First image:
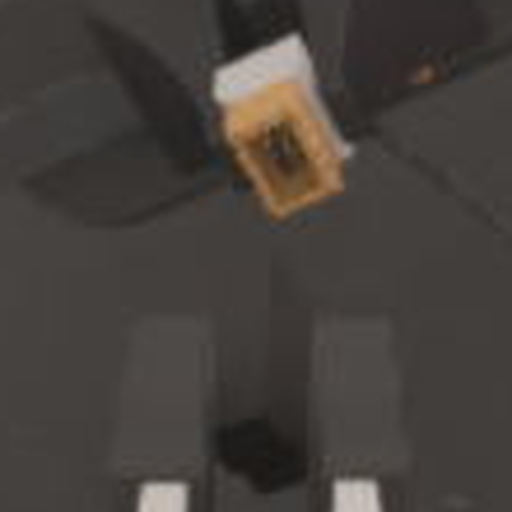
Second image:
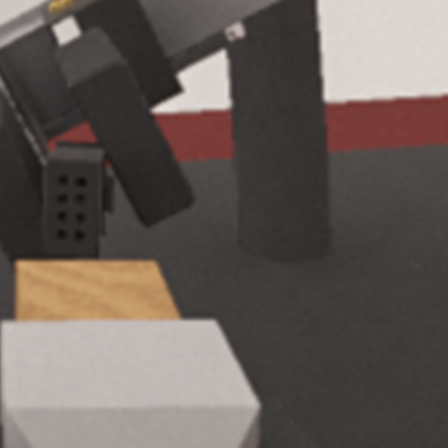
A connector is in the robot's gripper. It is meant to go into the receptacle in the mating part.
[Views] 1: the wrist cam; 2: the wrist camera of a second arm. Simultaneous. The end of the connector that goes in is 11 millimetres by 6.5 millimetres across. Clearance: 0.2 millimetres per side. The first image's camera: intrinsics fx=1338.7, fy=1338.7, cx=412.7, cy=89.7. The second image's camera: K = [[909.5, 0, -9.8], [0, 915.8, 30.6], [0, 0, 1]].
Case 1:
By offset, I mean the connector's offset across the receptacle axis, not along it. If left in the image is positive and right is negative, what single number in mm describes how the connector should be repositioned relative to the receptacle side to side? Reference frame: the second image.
+2.0 mm
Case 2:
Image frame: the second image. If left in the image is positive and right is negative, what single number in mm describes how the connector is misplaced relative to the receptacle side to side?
-2.0 mm
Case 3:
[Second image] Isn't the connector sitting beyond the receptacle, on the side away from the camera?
Yes
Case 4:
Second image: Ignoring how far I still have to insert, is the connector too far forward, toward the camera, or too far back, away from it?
It's too far back.
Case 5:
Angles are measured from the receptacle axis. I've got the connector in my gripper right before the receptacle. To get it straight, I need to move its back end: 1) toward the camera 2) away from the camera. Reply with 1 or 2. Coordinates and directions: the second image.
1
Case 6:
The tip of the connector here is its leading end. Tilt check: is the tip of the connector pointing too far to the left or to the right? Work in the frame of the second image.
left
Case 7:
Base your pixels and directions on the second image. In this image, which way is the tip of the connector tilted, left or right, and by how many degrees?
Left, 5 degrees
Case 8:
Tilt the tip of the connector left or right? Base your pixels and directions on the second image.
Right
